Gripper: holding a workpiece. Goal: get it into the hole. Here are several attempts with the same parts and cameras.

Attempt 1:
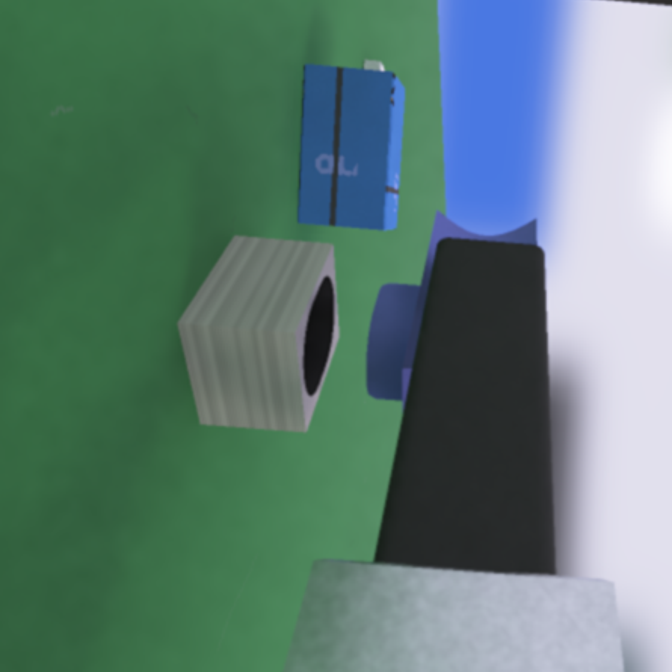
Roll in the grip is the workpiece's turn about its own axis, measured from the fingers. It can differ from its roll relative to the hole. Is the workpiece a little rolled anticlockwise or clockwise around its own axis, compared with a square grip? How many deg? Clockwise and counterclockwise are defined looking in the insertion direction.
0 degrees
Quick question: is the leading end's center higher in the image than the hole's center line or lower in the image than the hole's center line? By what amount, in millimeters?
0.0 mm
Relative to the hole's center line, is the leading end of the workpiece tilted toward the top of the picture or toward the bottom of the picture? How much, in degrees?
0 degrees

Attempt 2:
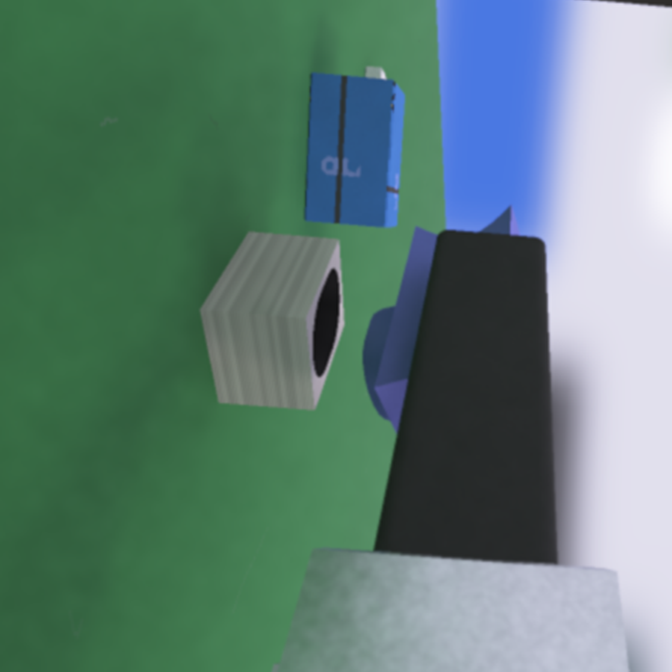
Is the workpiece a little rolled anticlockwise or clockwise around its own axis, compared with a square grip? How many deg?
0 degrees
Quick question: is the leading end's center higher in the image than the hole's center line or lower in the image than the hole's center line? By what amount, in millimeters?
Lower, 8.7 mm
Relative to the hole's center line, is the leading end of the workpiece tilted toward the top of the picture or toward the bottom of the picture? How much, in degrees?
Down, 15 degrees

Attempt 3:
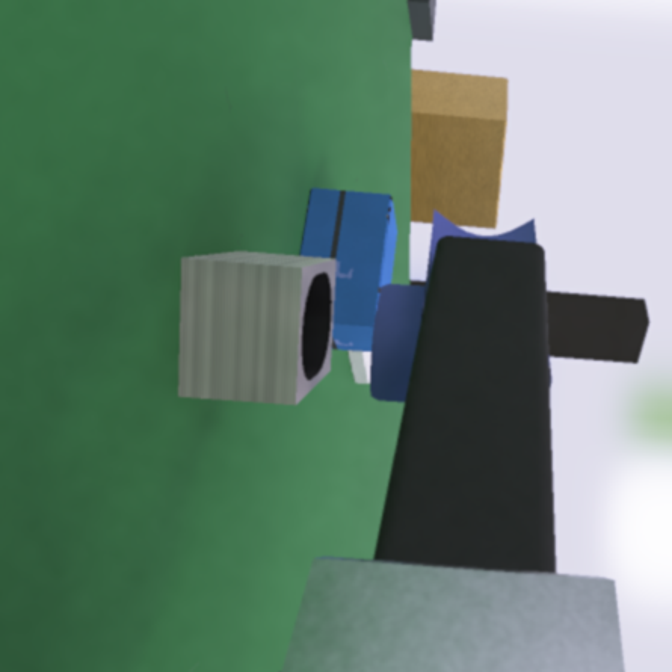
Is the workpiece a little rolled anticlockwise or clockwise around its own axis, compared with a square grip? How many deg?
0 degrees
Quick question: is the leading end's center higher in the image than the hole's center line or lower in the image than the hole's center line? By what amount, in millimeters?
Lower, 2.3 mm
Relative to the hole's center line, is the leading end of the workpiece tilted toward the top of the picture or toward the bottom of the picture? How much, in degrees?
0 degrees

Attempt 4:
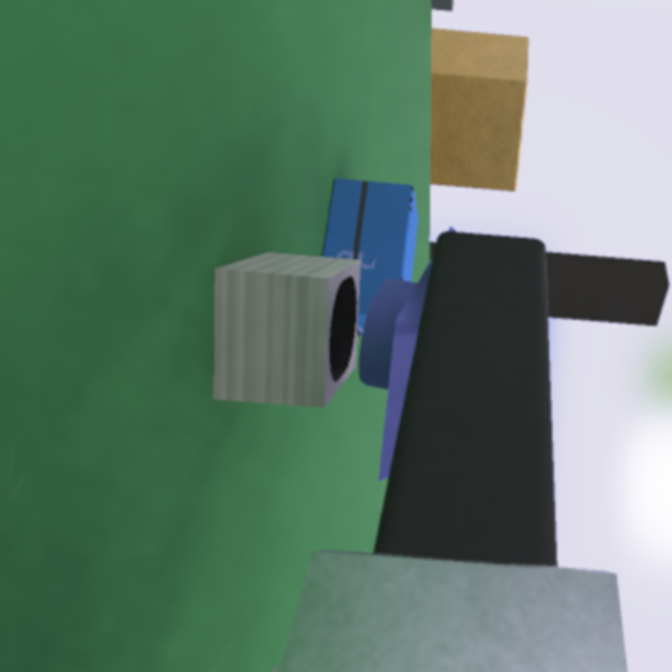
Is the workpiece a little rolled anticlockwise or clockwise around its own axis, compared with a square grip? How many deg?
Clockwise, 12 degrees
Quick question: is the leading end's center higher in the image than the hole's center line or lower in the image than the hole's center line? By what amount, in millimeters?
Higher, 0.1 mm
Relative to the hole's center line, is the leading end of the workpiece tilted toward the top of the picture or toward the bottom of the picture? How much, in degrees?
Up, 6 degrees
